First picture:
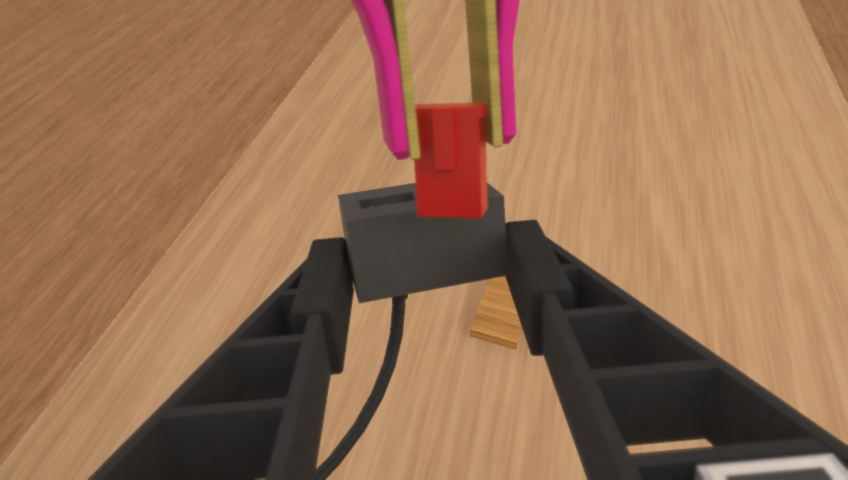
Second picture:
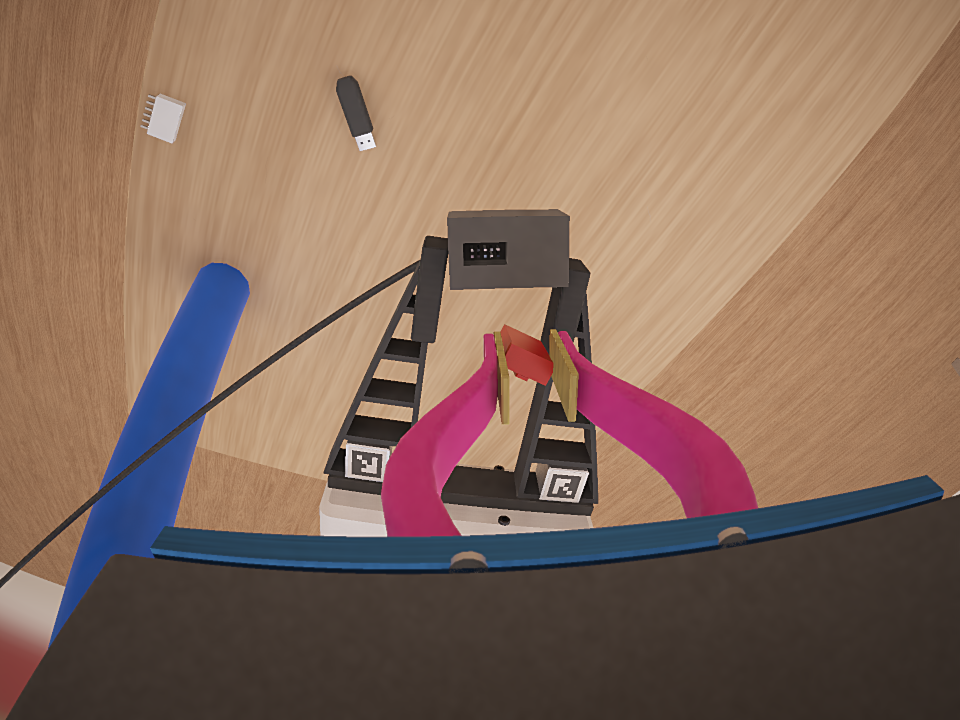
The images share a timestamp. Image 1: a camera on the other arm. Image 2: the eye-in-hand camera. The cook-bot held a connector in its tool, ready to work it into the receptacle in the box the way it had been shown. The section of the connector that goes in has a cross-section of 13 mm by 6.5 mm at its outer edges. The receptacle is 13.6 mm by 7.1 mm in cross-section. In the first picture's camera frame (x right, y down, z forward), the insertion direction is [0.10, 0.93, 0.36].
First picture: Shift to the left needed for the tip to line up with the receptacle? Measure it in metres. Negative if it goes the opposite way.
0.0140

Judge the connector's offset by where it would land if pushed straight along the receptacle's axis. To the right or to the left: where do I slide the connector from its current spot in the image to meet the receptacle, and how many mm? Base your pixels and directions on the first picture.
To the left, 14.0 mm

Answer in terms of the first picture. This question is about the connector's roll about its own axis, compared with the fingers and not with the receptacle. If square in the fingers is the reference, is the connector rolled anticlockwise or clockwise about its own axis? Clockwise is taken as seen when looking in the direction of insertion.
Clockwise

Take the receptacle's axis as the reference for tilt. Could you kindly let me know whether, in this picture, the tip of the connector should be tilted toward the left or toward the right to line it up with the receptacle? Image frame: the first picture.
The tip should be tilted toward the right.

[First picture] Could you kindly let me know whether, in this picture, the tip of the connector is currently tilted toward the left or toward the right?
The tip is tilted toward the left.

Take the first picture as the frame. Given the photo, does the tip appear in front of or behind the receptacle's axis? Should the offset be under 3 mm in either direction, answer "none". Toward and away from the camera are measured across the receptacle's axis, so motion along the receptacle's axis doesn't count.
In front

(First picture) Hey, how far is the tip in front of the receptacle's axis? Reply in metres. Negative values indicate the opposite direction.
0.0253

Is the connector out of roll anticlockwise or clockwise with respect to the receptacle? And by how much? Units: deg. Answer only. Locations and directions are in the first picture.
Clockwise, 28 degrees

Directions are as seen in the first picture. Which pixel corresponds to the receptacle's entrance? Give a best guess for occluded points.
(387, 200)

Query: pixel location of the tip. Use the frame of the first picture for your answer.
(452, 213)

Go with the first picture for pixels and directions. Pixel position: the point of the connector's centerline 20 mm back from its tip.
(448, 113)

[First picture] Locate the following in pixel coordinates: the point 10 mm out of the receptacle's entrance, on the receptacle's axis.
(382, 160)

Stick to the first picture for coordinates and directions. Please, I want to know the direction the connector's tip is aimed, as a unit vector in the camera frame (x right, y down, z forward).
[0.06, 0.94, 0.33]

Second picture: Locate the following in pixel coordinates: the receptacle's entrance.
(485, 253)

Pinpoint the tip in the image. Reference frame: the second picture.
(517, 341)

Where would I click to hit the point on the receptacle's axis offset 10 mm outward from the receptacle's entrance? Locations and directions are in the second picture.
(486, 260)

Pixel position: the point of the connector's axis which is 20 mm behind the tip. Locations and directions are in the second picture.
(528, 363)

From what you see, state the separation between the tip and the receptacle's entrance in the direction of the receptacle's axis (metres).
0.0036 m

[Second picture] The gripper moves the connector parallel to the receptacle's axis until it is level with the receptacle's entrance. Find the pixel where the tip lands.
(516, 337)

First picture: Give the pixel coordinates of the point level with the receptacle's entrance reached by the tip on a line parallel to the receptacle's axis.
(454, 229)

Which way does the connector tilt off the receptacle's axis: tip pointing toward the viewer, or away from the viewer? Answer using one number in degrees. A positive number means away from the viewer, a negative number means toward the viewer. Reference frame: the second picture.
1
